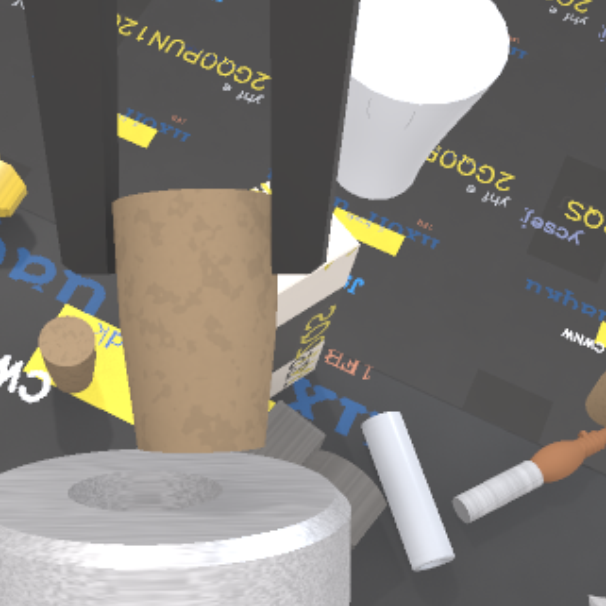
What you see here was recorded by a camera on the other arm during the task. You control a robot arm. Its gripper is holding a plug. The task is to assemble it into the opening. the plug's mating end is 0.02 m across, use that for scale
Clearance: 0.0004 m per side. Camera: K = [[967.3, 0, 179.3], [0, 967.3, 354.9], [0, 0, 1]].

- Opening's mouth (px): (145,489)
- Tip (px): (201,446)
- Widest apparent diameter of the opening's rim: 155 px
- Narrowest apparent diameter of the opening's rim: 41 px
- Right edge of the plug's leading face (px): (264,444)
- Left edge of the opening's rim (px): (68,490)
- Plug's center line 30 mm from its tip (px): (195,211)
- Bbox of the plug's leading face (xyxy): [138, 440, 265, 453]
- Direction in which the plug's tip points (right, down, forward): [0.03, 1.00, 0.00]
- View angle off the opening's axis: 75°
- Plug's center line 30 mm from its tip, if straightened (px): (199,209)
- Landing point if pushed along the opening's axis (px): (201,499)
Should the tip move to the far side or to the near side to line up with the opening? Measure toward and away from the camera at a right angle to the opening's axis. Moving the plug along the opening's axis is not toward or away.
Far side
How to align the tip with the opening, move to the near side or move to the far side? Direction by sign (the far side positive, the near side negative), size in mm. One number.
5.3
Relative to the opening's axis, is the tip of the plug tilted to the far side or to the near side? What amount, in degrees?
Near side, 7°
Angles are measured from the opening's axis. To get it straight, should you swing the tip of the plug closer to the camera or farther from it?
farther
